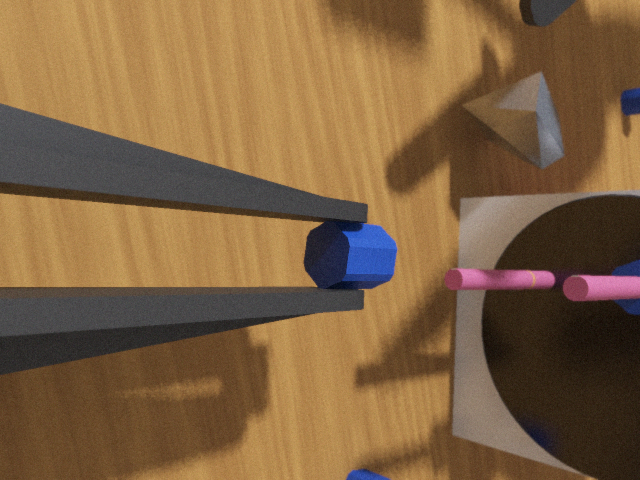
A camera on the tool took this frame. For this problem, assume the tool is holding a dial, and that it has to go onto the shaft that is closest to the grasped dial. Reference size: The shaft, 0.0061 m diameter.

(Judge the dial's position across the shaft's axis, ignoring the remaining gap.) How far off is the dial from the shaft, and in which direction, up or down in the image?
5.3 mm up

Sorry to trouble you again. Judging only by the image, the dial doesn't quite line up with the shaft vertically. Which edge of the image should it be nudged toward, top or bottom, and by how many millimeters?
Bottom, 5.3 mm

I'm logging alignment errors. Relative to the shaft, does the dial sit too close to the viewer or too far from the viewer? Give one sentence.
It sits too close to the viewer.
